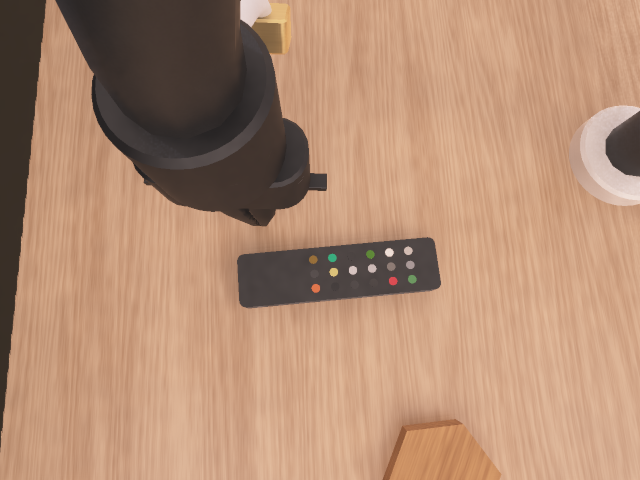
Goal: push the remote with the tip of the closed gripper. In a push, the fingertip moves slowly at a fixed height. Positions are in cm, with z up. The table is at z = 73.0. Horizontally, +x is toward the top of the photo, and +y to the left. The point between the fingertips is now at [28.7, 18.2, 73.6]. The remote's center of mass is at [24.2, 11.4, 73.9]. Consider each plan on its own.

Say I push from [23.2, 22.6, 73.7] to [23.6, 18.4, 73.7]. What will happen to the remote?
It slides along with almost no turn.

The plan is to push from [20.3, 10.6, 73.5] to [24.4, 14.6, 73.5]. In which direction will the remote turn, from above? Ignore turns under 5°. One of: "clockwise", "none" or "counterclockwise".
clockwise

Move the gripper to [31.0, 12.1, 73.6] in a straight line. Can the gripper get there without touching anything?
Yes

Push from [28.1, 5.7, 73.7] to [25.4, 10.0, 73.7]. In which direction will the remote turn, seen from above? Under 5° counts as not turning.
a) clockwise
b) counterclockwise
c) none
a

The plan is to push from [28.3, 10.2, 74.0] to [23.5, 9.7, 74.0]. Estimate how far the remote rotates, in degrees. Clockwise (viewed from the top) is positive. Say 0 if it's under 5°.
22

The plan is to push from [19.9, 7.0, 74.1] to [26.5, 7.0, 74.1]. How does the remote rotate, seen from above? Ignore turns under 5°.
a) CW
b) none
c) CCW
c

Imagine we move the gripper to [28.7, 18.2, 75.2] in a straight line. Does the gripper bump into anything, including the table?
No

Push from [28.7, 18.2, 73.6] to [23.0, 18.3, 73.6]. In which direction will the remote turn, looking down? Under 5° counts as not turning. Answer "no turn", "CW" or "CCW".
CCW

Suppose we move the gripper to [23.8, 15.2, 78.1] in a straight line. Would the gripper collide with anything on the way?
No

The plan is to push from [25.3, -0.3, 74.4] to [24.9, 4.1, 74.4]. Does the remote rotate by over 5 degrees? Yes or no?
No

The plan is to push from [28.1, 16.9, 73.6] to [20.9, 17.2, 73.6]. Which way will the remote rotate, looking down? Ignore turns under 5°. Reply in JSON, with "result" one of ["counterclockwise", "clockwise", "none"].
{"result": "counterclockwise"}
